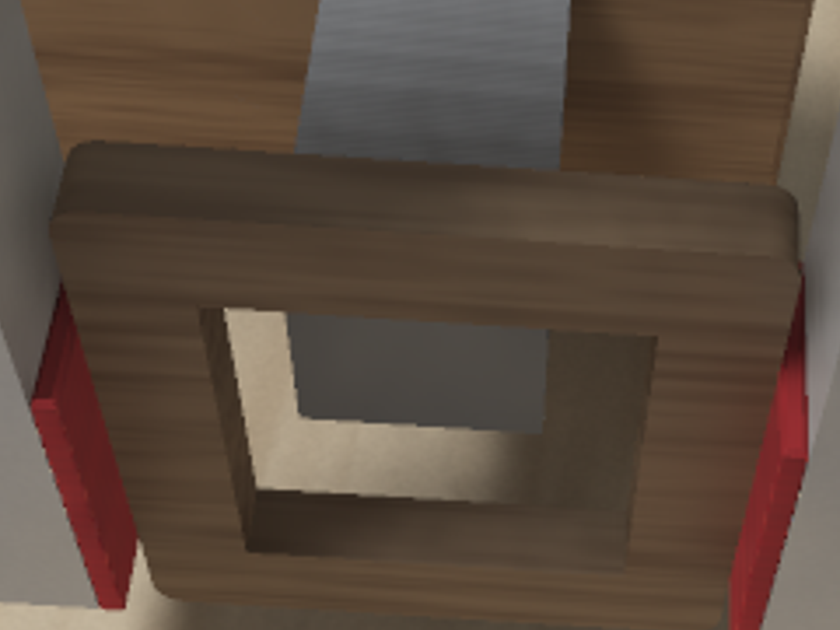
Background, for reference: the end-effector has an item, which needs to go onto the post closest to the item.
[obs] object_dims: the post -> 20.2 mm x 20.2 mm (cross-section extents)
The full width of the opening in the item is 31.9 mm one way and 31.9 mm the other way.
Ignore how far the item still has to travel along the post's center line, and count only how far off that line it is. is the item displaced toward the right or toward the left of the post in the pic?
toward the right
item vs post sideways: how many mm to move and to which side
2.0 mm, left
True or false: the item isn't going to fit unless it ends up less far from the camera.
True
